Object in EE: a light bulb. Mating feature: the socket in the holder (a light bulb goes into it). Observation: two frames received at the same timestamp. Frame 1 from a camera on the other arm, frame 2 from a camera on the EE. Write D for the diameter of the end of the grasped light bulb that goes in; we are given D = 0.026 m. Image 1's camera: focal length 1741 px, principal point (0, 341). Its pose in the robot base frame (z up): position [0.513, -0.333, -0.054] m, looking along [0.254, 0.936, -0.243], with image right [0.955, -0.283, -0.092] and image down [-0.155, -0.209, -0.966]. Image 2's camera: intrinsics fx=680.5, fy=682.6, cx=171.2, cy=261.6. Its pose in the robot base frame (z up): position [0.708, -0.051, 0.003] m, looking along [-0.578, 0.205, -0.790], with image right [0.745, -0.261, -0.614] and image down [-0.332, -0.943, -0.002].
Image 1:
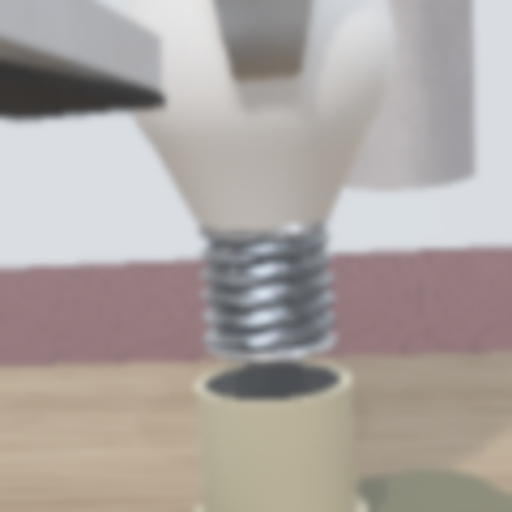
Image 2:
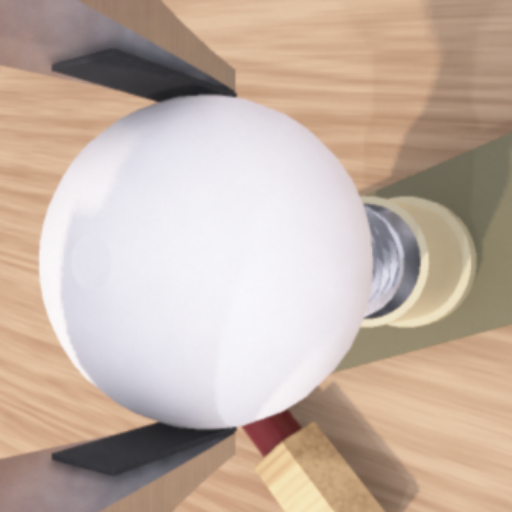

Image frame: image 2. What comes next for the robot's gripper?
It's lined up and straight, so guide it straight in.
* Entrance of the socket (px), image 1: (272, 381)
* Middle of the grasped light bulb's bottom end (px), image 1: (270, 347)
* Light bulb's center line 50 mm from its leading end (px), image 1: (256, 91)
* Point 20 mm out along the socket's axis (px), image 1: (266, 282)
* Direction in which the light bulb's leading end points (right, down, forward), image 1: [0.09, 0.97, 0.25]
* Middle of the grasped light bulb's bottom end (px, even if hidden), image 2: (350, 262)
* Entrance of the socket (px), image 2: (362, 261)
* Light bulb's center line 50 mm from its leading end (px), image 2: (228, 262)
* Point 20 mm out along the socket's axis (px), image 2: (324, 261)
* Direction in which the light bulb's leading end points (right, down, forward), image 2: [0.61, 0.00, 0.79]
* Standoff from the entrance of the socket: 6.9 mm
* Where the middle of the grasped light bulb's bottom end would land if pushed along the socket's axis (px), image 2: (362, 262)
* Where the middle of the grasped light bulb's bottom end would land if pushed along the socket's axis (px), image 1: (272, 381)
